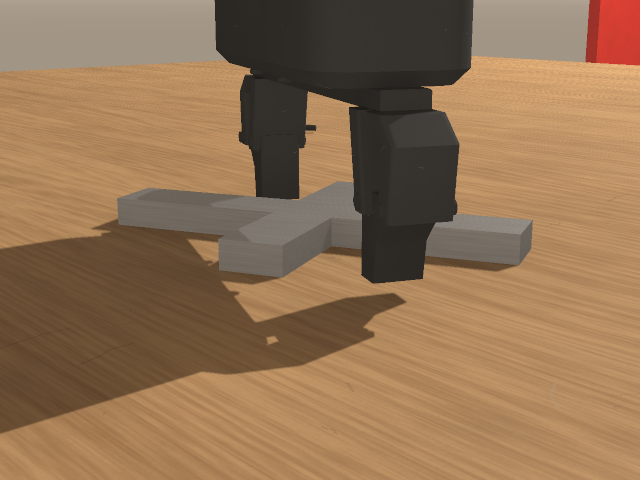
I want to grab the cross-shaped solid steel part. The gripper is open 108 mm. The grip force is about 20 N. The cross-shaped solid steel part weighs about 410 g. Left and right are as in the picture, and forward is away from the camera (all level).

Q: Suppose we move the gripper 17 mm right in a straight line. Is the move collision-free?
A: No
